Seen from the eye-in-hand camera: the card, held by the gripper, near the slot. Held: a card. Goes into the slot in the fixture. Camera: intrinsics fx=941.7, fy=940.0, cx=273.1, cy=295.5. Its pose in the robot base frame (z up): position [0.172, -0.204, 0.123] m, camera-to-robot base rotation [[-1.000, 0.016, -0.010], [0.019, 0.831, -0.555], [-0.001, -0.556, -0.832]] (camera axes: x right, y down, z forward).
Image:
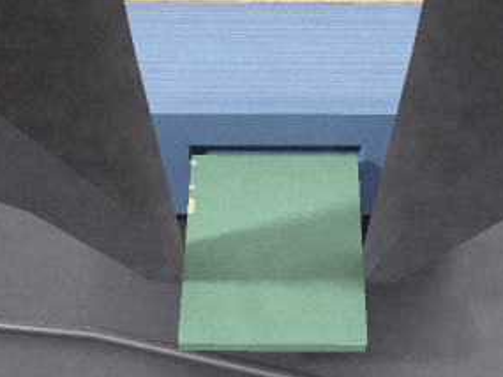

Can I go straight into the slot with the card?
Yes. It's lined up and straight, so push it straight in.
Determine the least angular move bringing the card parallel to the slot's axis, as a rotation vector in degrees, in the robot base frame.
[0, 0, 0]
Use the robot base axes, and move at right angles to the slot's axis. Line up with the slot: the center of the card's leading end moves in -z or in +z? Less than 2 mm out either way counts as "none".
none
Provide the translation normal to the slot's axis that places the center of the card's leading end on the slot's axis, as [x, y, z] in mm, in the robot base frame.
[-0.2, 0.0, -0.3]
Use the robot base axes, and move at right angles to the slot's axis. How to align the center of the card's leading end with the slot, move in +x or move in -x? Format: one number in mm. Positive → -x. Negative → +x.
0.2
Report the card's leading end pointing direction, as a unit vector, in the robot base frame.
[-0.03, -1.00, 0.00]
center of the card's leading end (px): [274, 159]
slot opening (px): [276, 154]
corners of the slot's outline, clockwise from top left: [191, 146], [361, 147], [360, 161], [192, 160]
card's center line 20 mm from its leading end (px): [273, 271]
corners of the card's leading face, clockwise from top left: [192, 154], [357, 155], [356, 165], [193, 163]
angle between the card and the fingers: 68 degrees
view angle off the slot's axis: 48 degrees
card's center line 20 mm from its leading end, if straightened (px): [273, 271]
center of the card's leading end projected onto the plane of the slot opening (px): [274, 152]
